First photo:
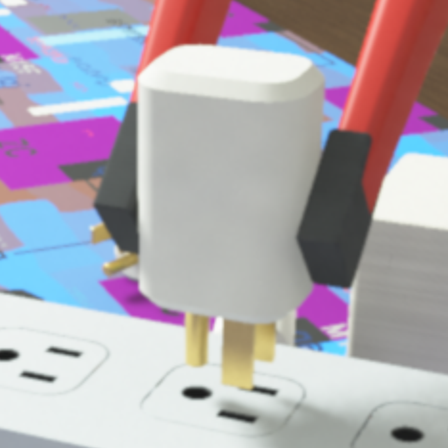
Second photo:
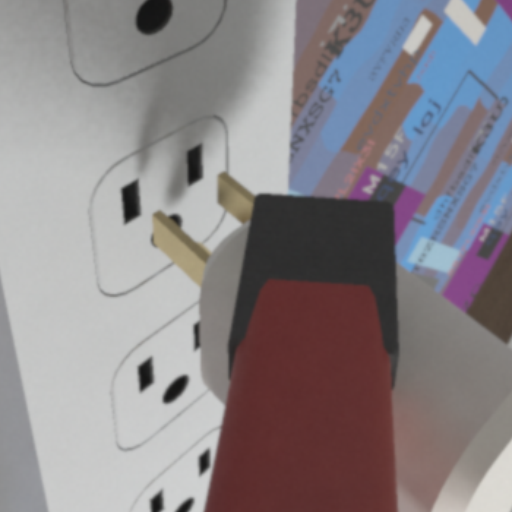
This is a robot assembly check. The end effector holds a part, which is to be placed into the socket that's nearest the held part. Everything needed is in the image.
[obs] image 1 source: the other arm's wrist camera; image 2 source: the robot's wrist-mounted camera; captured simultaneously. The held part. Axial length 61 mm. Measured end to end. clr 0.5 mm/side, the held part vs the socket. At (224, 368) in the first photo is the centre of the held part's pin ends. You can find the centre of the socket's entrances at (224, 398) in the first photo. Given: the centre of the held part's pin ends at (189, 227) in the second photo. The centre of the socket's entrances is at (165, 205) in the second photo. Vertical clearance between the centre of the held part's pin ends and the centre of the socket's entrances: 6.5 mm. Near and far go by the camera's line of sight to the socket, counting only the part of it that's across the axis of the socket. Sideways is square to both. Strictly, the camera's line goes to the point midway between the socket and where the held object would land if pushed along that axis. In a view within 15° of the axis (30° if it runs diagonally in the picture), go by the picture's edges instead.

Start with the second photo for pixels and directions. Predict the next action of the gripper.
It's lined up and straight, so guide it straight in.
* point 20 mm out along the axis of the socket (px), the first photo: (227, 306)
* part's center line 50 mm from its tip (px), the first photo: (230, 121)
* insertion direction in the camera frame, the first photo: [0.00, 0.84, 0.54]
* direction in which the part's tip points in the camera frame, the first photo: [0.01, 0.84, 0.54]
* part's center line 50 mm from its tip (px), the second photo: (426, 440)
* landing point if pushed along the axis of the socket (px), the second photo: (165, 206)
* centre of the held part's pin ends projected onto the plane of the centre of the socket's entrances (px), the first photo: (223, 398)
